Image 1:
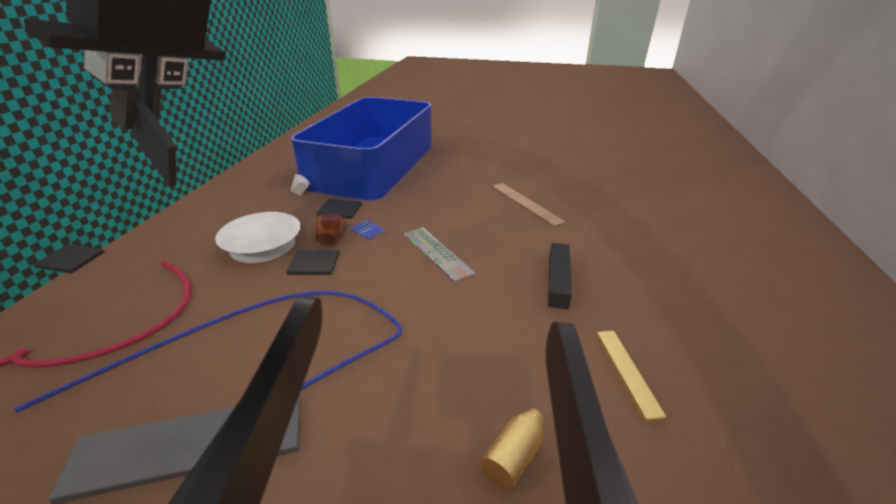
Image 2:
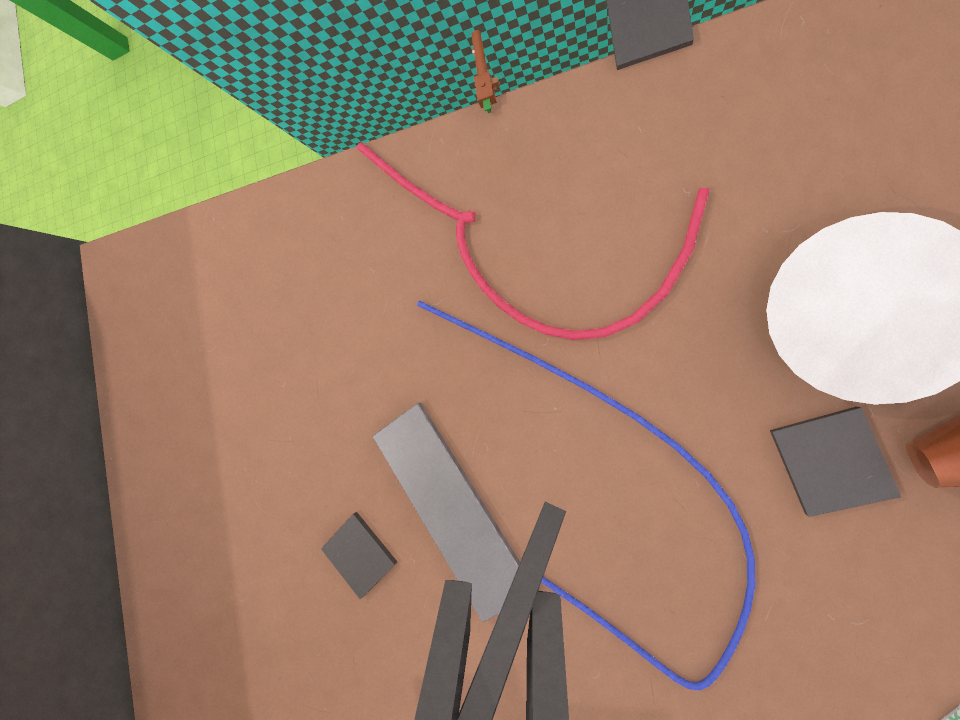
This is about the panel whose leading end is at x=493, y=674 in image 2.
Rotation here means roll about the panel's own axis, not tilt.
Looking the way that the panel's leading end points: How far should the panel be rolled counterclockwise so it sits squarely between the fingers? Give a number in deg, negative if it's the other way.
19
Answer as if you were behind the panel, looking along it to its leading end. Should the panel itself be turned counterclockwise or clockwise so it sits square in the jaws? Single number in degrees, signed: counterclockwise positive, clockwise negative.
19
